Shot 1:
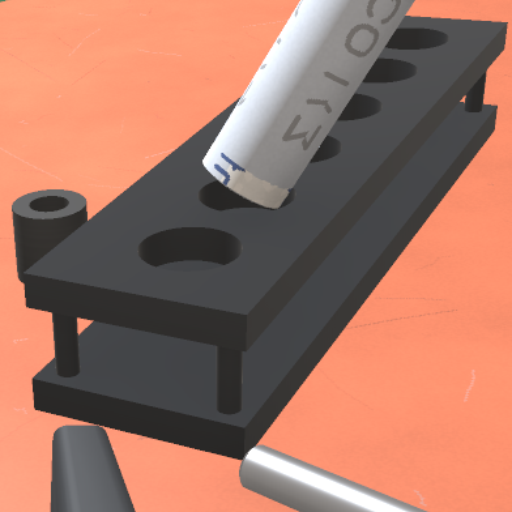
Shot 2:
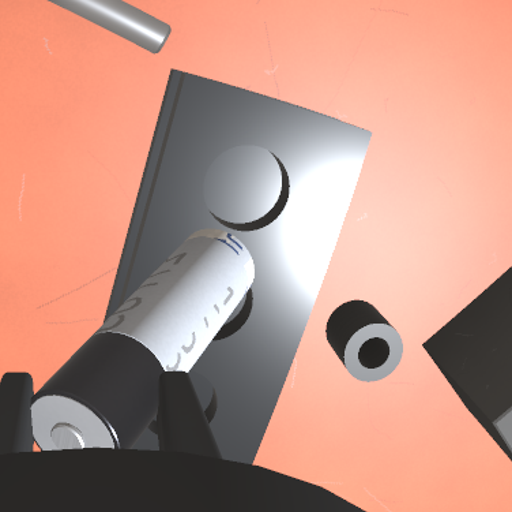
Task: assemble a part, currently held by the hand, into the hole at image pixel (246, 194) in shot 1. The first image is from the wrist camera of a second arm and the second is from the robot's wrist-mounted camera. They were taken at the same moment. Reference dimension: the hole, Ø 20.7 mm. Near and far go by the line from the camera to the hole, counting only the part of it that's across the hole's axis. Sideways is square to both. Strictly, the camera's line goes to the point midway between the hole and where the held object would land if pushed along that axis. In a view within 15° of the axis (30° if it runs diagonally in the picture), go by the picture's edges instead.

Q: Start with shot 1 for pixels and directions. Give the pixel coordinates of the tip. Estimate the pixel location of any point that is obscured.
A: [240, 184]
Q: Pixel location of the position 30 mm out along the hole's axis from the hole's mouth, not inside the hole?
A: [249, 54]
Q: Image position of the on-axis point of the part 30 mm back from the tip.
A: [324, 52]
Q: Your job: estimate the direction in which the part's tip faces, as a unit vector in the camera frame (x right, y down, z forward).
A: [-0.45, 0.77, 0.45]
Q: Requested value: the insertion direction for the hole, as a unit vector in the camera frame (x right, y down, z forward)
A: [0.09, 0.84, 0.53]
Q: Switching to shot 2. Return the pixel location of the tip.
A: [217, 264]
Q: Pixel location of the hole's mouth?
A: [211, 302]
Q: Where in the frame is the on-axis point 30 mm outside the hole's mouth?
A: [232, 353]
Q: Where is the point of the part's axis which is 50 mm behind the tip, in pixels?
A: [113, 386]
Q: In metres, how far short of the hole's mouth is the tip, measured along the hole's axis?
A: 0.0070 m
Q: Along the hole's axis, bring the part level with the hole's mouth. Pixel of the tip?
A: [212, 255]
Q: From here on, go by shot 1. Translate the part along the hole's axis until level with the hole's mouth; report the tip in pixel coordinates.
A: [240, 216]
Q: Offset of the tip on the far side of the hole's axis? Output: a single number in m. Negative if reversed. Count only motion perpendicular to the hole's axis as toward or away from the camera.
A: -0.0118
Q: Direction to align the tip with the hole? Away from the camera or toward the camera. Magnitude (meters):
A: Away, 0.0118 m
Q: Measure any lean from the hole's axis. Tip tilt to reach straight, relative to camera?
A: 7.5° away from the camera.
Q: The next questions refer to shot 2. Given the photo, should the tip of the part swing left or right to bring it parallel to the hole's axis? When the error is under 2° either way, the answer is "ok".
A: Left
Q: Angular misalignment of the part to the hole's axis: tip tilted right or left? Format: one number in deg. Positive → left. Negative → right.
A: -31.7
